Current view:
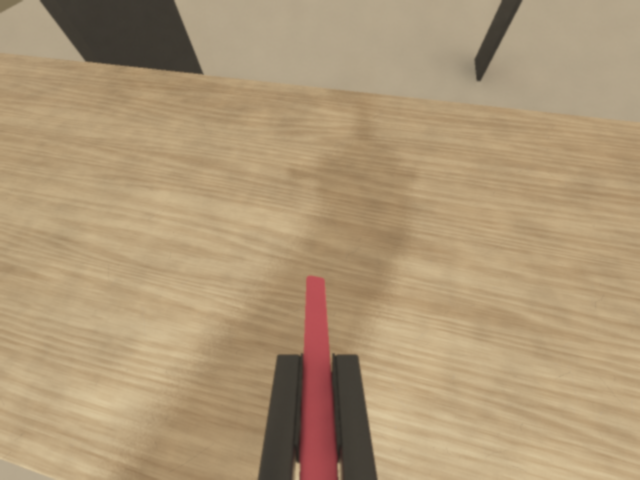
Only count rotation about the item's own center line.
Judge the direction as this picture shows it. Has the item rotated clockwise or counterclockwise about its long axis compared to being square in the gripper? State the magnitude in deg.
15° clockwise
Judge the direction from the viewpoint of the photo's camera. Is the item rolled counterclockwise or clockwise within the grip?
clockwise
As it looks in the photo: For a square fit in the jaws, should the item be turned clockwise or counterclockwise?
counterclockwise
